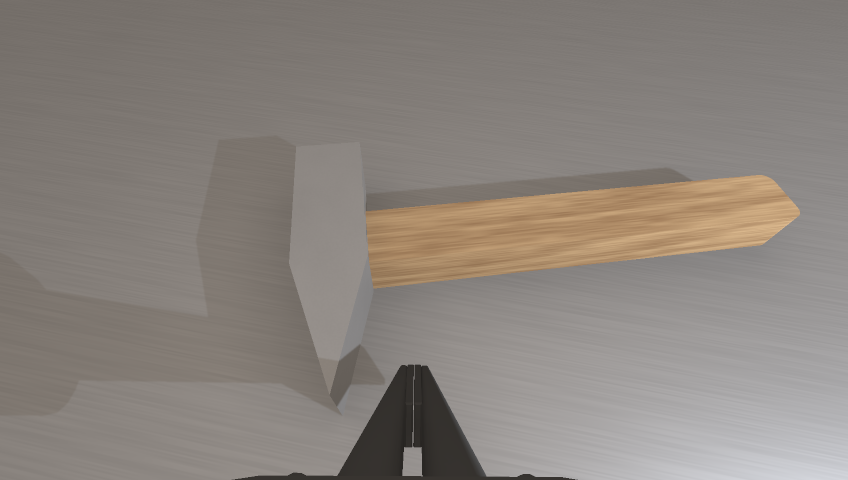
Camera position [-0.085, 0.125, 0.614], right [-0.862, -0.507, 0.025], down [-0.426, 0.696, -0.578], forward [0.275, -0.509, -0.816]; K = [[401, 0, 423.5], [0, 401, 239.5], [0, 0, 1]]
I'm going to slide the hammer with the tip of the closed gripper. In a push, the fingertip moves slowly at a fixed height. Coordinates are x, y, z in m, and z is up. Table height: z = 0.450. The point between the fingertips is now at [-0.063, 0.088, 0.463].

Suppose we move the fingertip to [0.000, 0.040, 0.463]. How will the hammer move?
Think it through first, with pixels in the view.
The push goes from [413, 381] to [351, 223].
In the view, it goes mostly up.
The center of mass is at [360, 240].
The push's line passes through the center of mass.
Pushing up, through the center of mass, slides it with almost no turn.
Answer: It slides along with almost no turn.

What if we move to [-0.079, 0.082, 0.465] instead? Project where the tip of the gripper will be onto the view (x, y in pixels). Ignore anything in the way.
[459, 390]

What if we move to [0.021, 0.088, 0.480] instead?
[230, 255]
